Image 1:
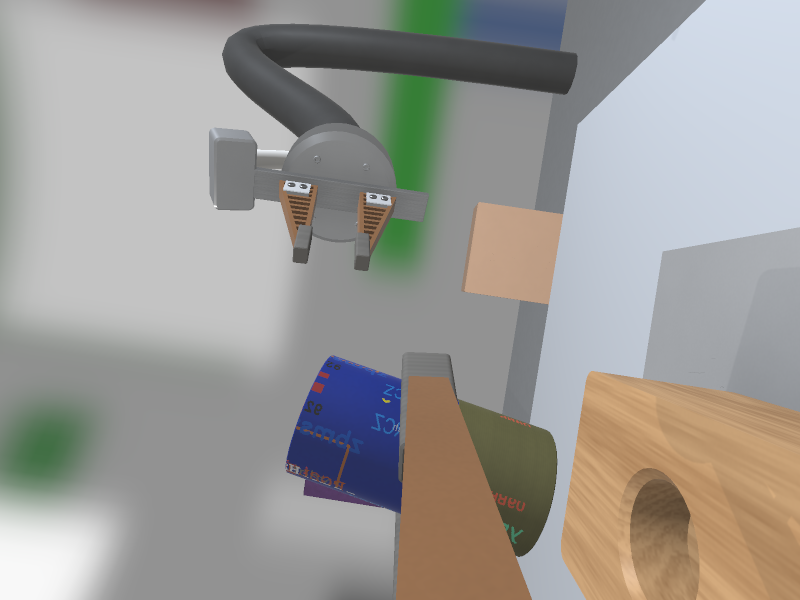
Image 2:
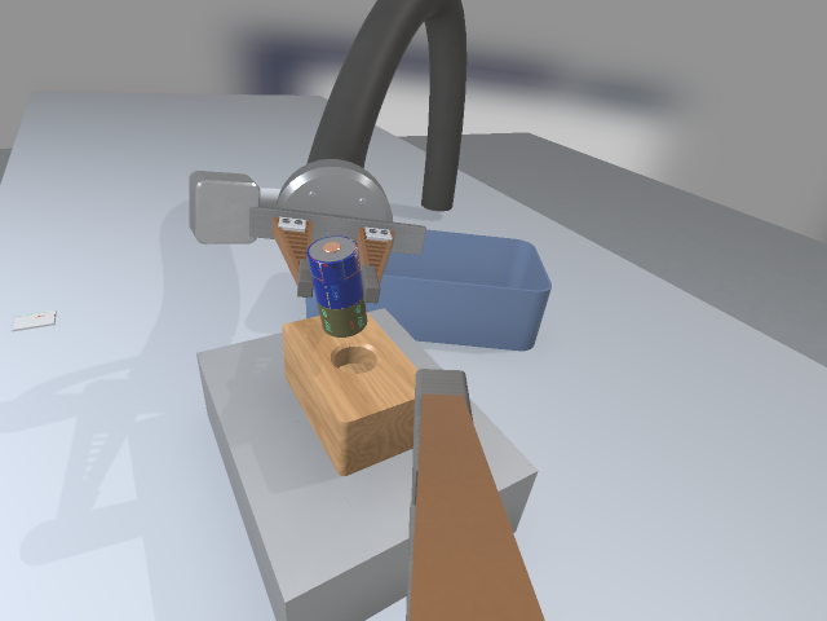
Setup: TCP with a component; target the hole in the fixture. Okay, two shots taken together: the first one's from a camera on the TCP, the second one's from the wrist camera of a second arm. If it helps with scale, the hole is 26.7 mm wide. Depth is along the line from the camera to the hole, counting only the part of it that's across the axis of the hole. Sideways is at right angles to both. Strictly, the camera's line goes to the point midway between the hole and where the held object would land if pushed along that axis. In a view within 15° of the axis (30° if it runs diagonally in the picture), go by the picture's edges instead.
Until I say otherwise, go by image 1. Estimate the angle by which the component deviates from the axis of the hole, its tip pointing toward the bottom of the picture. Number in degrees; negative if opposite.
10
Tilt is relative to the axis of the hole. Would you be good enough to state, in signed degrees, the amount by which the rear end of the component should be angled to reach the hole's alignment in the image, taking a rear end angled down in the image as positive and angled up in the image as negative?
+10°
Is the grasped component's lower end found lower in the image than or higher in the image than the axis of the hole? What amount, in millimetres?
Higher, 6.7 mm
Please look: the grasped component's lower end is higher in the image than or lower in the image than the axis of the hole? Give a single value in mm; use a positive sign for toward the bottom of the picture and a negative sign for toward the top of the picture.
-6.7
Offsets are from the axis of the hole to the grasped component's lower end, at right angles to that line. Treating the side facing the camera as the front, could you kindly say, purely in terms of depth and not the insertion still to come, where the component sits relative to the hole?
In front of it
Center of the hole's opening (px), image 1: (652, 543)
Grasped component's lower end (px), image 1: (531, 490)
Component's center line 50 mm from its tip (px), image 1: (310, 411)
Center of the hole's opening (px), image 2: (355, 357)
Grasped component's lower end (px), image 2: (344, 322)
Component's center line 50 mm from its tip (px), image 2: (332, 248)
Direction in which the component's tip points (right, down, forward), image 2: [0.04, 0.77, 0.64]
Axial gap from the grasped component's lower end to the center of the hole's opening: 27.2 mm
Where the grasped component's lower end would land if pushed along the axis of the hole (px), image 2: (343, 359)
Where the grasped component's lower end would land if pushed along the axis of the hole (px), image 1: (659, 510)
